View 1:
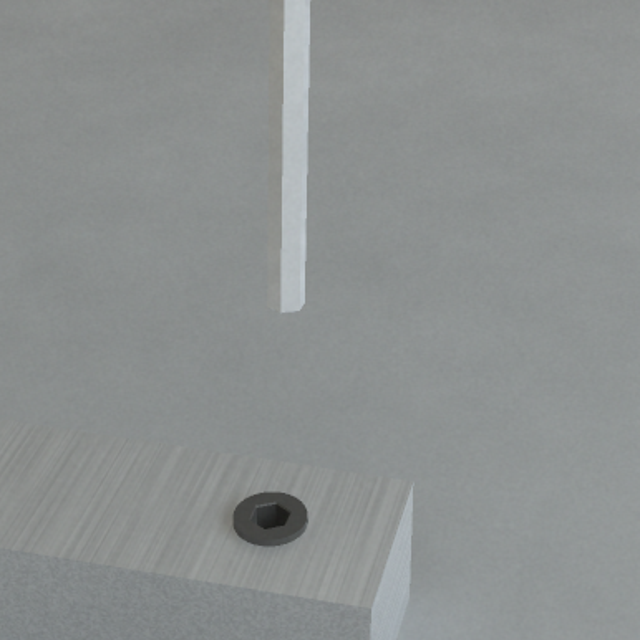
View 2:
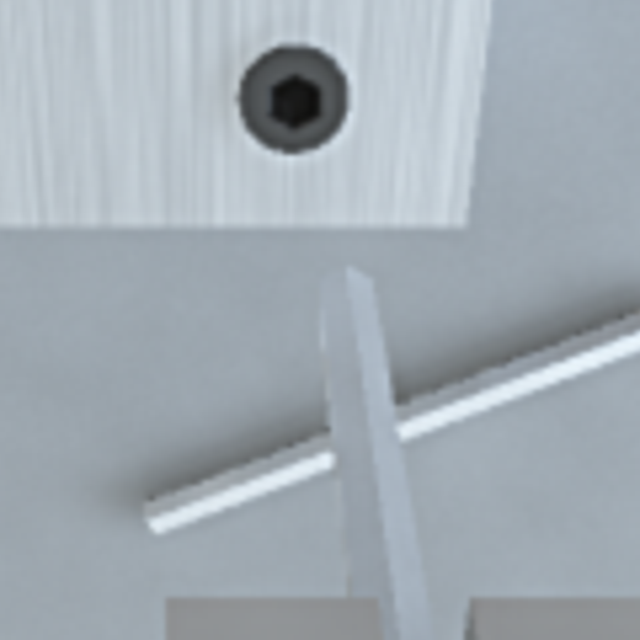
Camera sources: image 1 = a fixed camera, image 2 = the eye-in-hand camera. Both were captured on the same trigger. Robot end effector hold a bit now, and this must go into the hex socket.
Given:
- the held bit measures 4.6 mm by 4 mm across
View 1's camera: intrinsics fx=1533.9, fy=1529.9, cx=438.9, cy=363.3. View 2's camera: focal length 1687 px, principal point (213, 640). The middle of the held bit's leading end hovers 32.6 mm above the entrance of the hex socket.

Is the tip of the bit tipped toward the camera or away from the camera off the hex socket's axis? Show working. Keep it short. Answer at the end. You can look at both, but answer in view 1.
If it were straight, the bit would be seen about 57° from end-on
It's seen about 65° from end-on
Its rear end leans 65 - 57 = 8° away from the camera, so its tip points toward the camera
Final answer: Toward
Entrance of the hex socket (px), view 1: (270, 515)
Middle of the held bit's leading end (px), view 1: (286, 306)
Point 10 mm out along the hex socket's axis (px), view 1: (268, 456)
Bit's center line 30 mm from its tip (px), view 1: (289, 63)
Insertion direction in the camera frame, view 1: [-0.04, 0.82, 0.57]
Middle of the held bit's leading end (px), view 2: (344, 292)
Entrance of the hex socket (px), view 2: (294, 103)
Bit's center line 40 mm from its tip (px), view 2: (385, 592)
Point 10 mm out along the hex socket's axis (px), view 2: (298, 157)
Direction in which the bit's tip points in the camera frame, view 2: [0.01, -0.58, 0.81]
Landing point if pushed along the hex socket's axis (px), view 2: (323, 92)
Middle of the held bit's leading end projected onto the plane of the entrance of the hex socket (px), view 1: (291, 513)
